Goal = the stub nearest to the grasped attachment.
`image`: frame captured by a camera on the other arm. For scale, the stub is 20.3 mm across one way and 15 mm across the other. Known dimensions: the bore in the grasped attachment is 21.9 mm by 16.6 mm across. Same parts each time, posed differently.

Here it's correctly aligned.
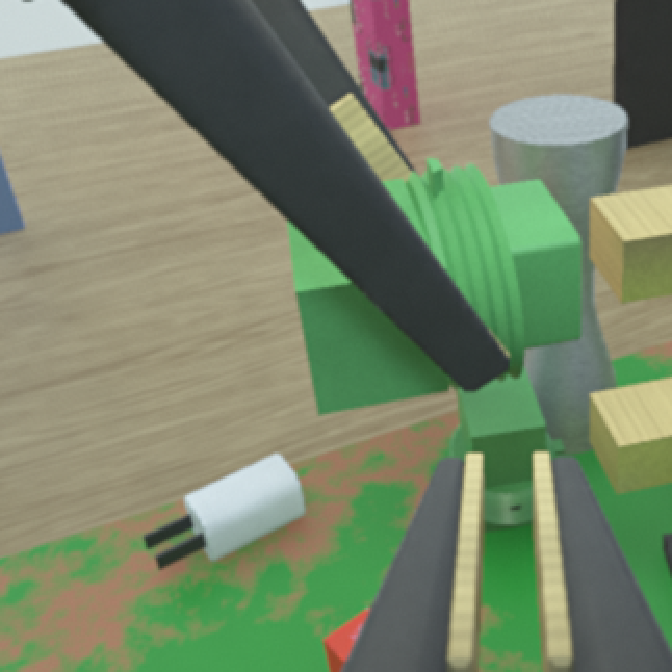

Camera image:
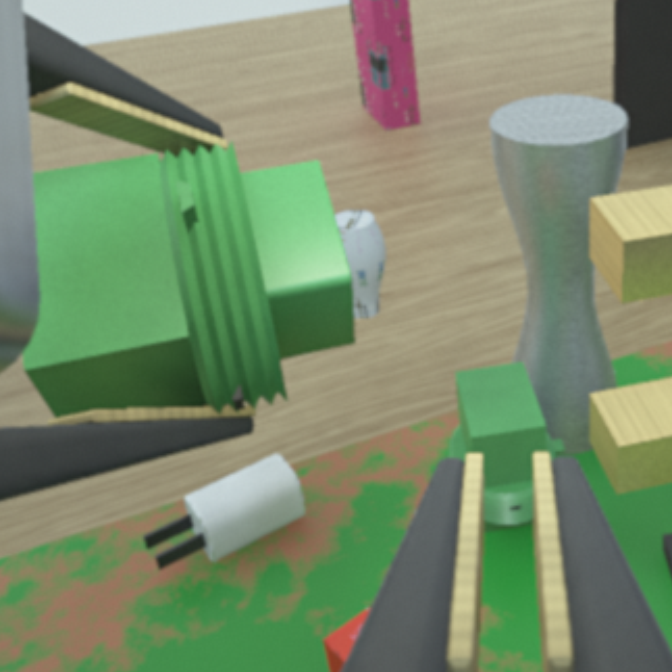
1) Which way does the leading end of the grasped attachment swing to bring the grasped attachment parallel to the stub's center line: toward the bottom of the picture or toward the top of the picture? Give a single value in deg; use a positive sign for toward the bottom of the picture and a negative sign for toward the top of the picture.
2

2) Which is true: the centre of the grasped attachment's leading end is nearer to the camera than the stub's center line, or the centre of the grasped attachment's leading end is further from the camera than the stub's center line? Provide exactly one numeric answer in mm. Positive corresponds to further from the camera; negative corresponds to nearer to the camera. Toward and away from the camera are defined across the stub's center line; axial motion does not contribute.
-4.4

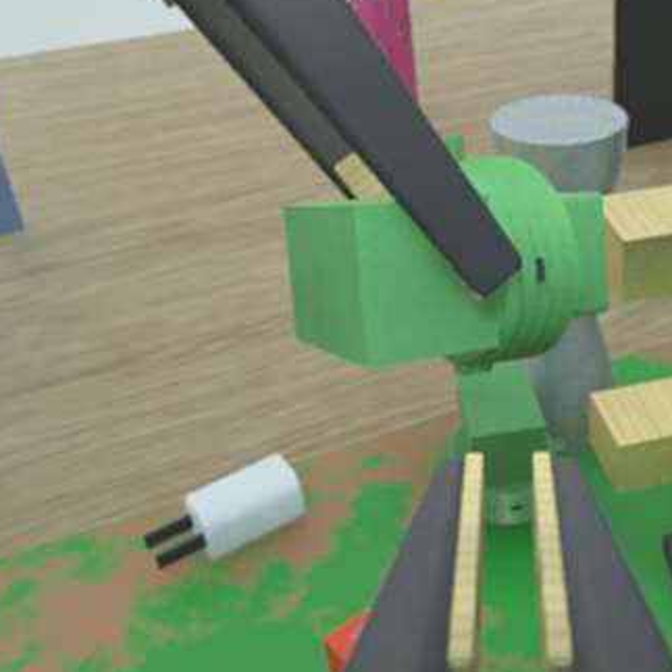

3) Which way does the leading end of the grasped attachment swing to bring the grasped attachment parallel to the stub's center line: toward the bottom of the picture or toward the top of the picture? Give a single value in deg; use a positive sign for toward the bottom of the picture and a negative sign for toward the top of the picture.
-2

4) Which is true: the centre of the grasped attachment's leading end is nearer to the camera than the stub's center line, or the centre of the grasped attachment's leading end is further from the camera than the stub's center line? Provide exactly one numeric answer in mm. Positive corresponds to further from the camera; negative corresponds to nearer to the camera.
1.8

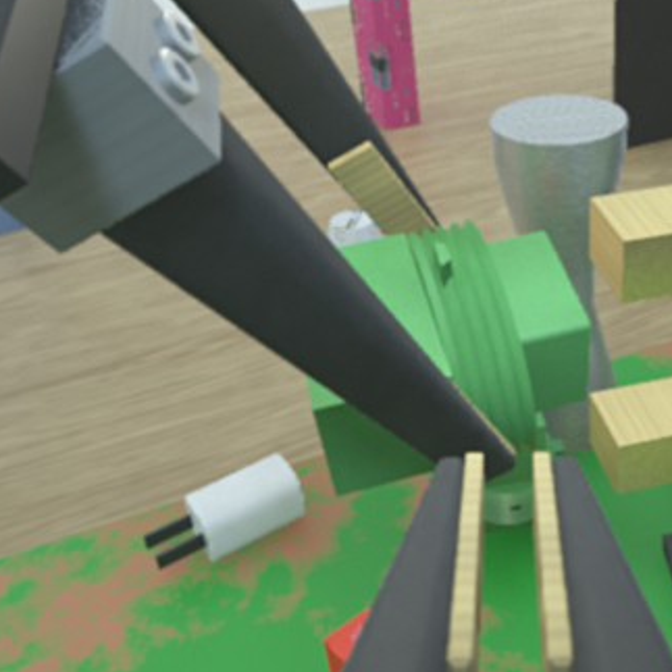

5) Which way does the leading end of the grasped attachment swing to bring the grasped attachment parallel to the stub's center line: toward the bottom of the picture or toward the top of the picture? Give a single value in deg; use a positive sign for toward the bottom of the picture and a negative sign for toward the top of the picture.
3

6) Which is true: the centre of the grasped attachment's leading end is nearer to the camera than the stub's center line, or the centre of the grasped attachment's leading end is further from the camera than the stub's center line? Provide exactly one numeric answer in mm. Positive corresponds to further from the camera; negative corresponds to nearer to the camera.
0.6

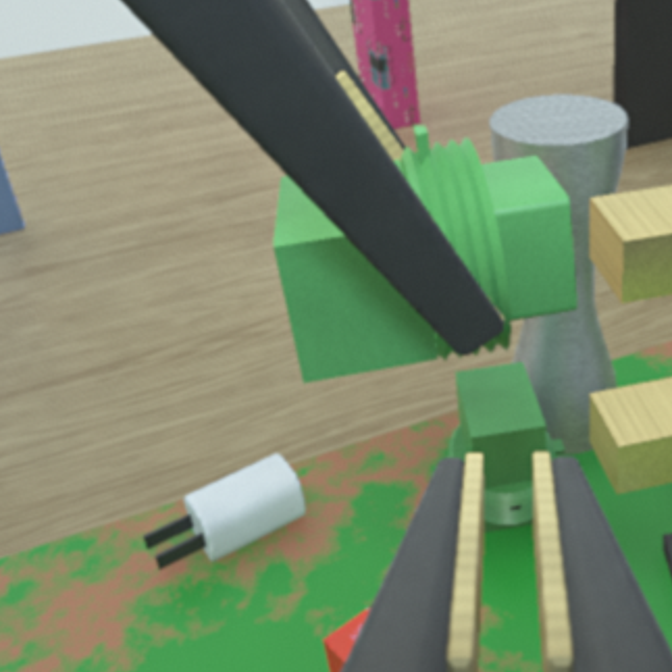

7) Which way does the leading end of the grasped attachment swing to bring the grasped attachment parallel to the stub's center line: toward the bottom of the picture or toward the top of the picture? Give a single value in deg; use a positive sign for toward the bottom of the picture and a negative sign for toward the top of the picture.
0

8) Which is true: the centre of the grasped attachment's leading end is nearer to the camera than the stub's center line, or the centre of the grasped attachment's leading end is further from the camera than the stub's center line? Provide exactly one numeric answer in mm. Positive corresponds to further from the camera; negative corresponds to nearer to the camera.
-4.4

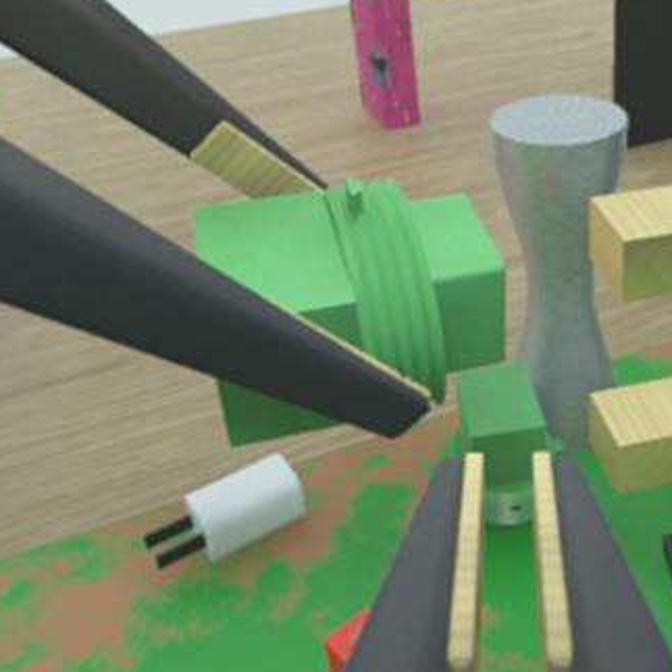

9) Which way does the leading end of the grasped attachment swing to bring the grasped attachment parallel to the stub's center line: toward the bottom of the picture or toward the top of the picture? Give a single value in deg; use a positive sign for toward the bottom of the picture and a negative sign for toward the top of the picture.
0

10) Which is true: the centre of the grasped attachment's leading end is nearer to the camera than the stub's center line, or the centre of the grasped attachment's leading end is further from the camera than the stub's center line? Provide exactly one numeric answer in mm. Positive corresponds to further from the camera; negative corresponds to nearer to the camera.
-2.3

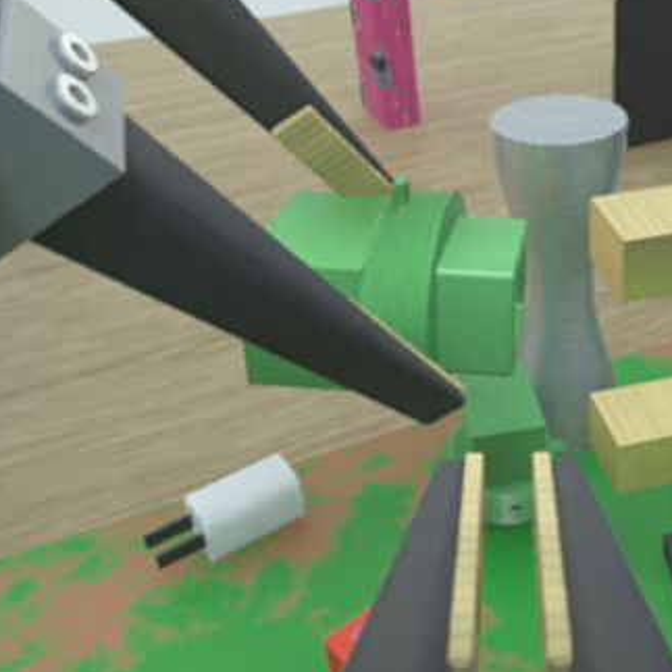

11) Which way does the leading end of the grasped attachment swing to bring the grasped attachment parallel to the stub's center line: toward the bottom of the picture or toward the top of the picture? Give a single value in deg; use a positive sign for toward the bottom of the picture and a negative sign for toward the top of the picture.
-13

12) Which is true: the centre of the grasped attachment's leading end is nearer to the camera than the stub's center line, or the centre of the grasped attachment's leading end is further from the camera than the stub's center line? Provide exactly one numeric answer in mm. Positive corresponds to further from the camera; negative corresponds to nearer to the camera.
4.4

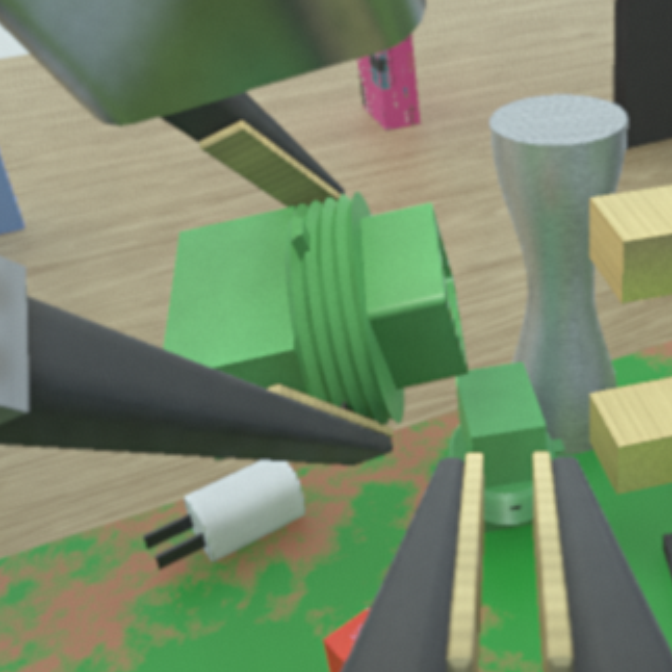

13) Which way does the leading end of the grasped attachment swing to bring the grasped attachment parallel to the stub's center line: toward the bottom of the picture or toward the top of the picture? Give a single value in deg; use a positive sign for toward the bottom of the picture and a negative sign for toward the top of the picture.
3

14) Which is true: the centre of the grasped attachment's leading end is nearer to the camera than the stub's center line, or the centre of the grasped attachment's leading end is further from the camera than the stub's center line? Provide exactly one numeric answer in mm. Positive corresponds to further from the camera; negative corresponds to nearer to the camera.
2.1
